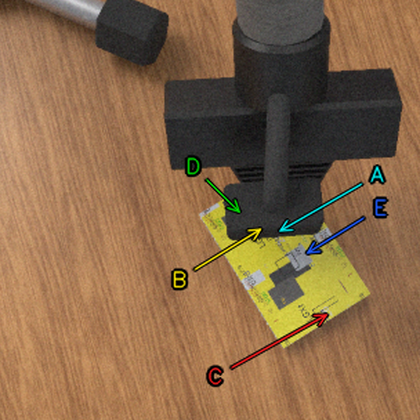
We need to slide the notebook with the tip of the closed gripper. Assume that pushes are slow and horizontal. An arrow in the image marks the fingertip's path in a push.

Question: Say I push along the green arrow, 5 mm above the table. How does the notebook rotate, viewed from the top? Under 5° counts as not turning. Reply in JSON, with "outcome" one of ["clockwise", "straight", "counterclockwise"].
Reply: {"outcome": "straight"}
